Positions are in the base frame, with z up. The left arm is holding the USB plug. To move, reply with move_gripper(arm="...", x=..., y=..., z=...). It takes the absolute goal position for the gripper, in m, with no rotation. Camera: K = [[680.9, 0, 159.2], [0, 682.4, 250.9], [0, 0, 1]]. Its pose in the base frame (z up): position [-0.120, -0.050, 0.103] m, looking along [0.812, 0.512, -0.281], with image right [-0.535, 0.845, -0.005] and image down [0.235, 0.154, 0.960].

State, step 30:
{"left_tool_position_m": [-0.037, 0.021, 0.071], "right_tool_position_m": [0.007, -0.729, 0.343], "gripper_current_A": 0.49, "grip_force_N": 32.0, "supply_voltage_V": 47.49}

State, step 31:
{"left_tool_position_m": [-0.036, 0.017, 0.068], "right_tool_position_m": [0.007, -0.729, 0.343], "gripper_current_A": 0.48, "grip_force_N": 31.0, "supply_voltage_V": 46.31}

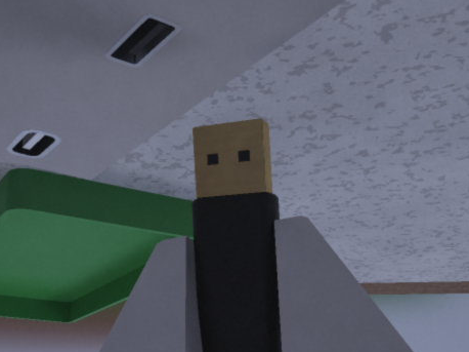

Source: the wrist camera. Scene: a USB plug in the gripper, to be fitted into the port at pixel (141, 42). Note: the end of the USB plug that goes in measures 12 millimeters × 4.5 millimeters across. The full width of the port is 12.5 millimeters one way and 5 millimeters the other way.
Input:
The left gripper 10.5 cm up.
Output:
move_gripper(arm="left", x=-0.036, y=0.017, z=0.173)
